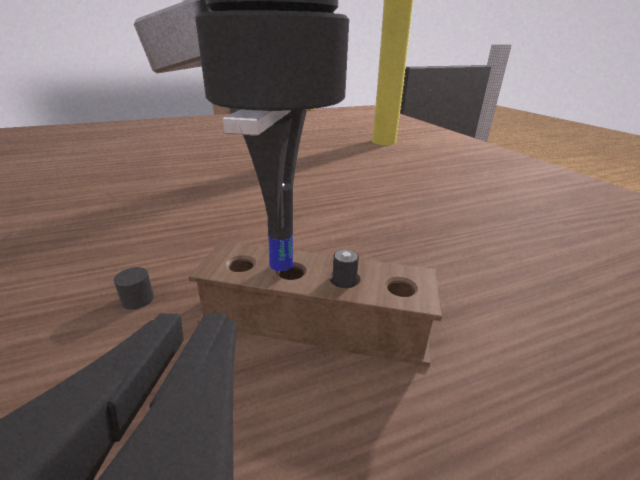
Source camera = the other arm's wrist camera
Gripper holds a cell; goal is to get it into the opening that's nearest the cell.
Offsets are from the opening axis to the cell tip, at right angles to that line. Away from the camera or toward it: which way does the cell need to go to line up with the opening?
toward
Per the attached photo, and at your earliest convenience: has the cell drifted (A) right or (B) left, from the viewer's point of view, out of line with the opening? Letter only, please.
B
